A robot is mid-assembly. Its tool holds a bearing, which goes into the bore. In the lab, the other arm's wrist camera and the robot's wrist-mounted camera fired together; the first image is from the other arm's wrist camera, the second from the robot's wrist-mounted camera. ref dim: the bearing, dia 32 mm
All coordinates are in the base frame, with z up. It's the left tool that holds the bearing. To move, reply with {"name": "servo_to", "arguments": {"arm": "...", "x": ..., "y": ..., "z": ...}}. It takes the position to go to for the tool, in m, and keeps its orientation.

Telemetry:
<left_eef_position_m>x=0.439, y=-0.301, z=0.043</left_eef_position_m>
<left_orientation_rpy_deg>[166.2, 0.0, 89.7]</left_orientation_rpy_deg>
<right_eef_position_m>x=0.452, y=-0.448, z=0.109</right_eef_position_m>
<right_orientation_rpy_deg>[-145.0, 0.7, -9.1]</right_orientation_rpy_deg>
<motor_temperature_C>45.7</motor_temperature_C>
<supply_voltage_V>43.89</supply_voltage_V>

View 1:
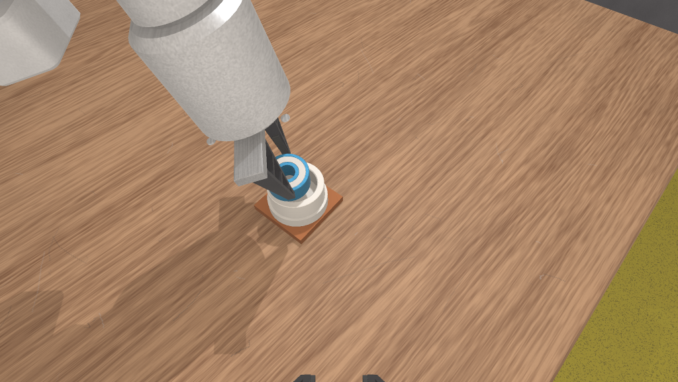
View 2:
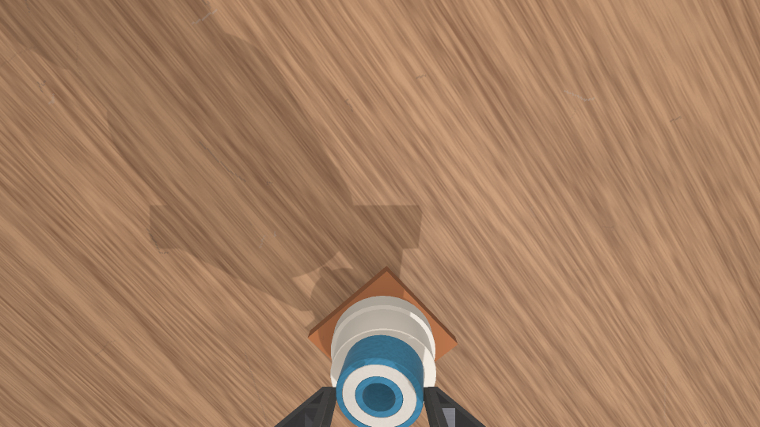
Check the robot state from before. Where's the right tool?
x=0.452, y=-0.448, z=0.109
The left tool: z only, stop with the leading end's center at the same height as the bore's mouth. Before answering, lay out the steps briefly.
Now at x=0.439, y=-0.301, z=0.043
Move by x=0.000, y=0.000, z=-0.002
x: 0.439 + 0.000 = 0.439
y: -0.301 + 0.000 = -0.301
z: 0.043 - 0.002 = 0.041
Answer: {"name": "servo_to", "arguments": {"arm": "left", "x": 0.439, "y": -0.301, "z": 0.041}}
